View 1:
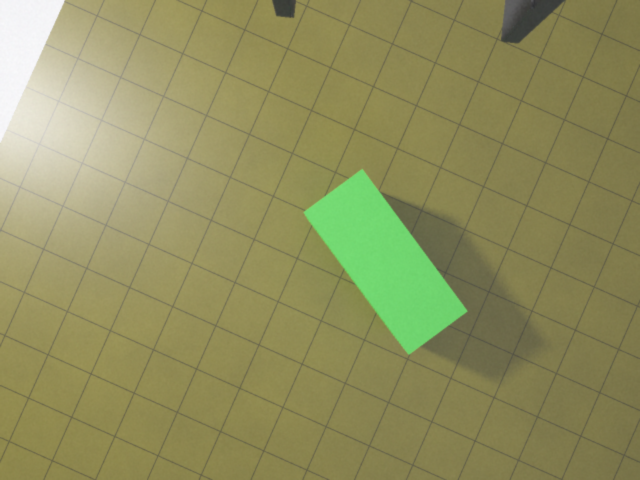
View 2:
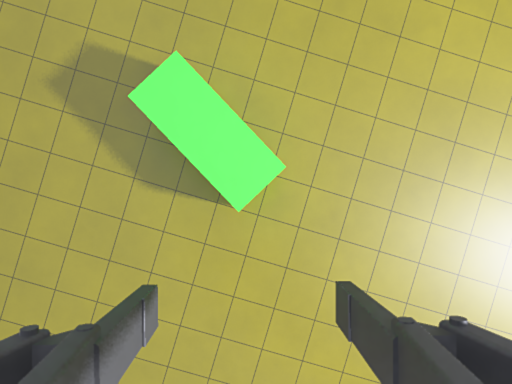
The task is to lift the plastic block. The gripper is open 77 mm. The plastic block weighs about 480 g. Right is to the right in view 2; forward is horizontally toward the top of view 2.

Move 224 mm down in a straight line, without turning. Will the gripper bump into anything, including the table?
Yes
